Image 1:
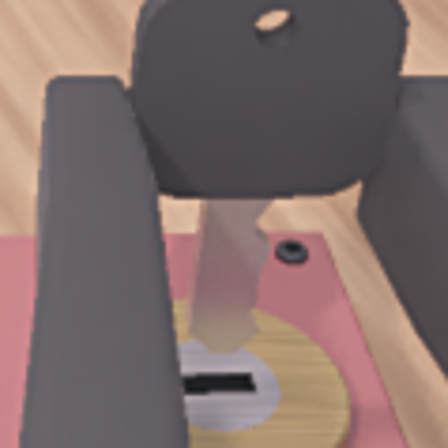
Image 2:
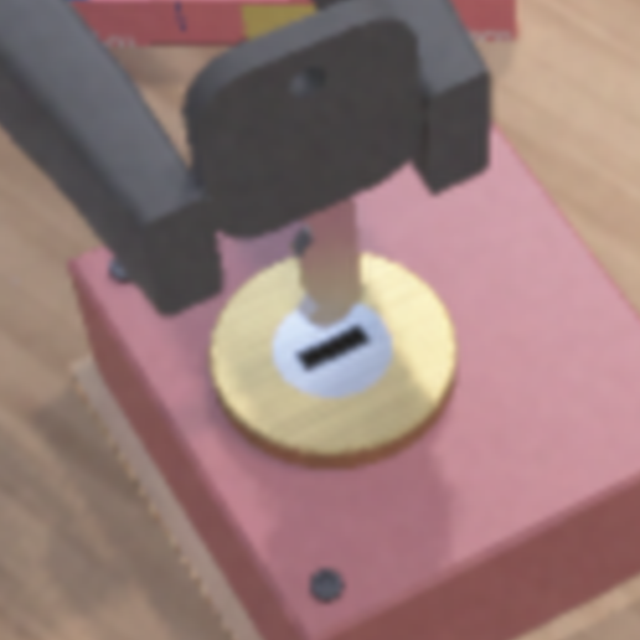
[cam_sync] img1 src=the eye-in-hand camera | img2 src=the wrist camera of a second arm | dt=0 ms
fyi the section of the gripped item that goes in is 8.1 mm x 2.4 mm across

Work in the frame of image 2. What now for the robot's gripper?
It's lined up and straight, so slide it straight in.
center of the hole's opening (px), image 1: x=214, y=384
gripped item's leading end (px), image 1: x=220, y=345
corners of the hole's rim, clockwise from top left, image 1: x=171, y=374, x=251, y=373, x=257, y=394, x=176, y=395
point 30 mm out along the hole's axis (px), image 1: x=250, y=166
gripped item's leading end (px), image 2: x=329, y=318
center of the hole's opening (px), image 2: x=333, y=348
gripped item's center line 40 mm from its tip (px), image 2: x=301, y=80
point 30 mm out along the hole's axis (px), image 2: x=313, y=183
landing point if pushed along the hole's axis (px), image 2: x=333, y=347
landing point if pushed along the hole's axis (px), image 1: x=214, y=384
